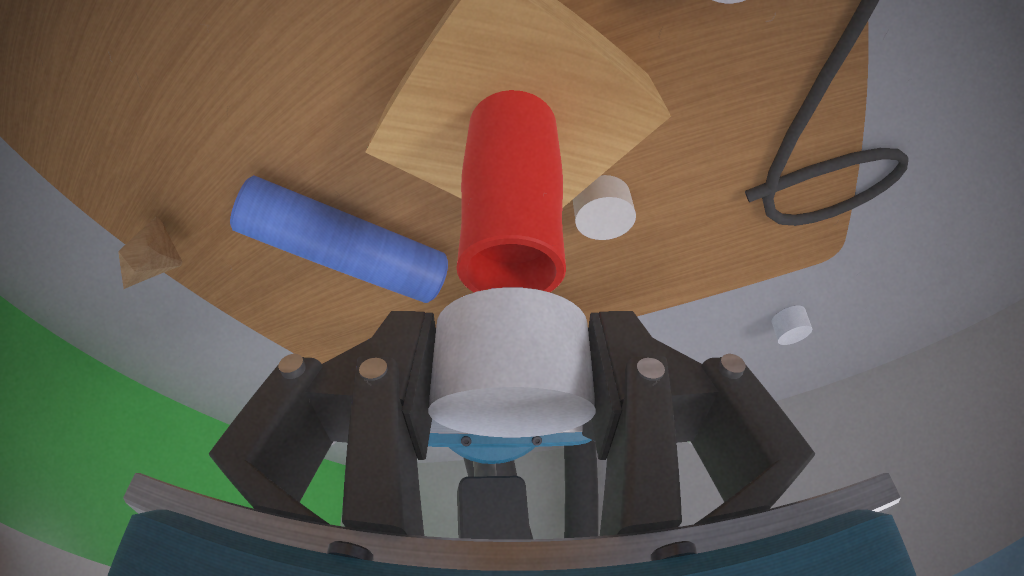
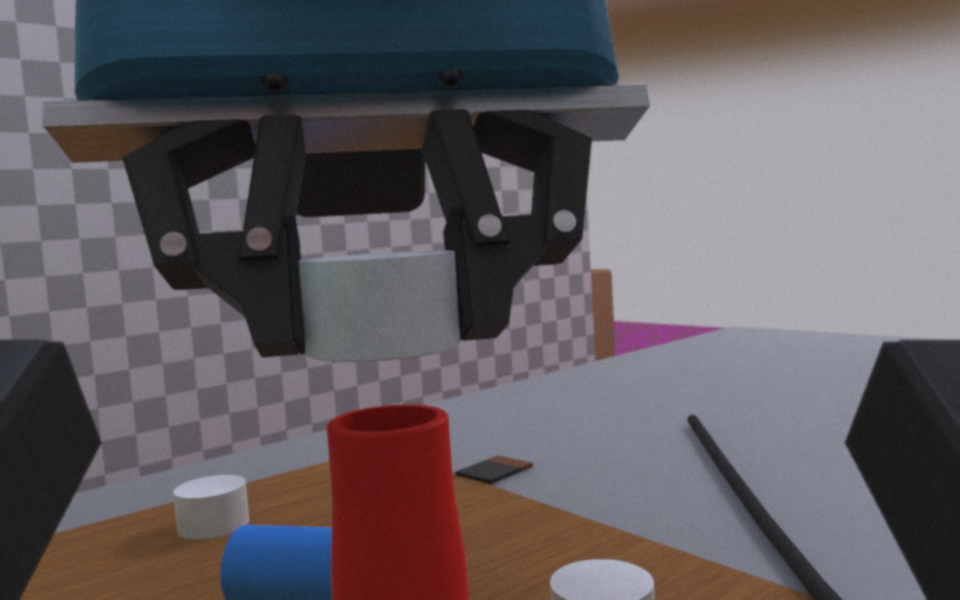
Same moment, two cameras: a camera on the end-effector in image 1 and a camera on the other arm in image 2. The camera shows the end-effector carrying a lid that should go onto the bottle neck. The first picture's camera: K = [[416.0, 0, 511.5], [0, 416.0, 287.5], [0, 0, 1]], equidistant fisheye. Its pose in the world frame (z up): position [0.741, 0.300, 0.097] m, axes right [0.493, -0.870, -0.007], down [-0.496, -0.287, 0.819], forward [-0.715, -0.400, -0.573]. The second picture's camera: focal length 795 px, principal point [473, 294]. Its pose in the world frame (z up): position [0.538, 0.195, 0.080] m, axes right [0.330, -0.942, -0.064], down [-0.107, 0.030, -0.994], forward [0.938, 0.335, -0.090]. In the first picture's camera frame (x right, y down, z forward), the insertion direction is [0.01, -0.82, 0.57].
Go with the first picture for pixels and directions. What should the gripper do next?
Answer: It's lined up and straight, so push it straight on.
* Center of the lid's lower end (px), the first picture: [511, 329]
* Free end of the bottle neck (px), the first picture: [511, 273]
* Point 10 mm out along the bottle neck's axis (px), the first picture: [510, 312]
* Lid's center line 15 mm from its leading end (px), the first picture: [511, 400]
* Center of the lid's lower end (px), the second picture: [383, 348]
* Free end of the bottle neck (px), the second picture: [387, 418]
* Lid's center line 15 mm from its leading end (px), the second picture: [378, 271]
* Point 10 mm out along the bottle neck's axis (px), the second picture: [384, 368]
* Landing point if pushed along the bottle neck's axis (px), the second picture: [389, 418]
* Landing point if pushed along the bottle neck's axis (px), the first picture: [512, 273]
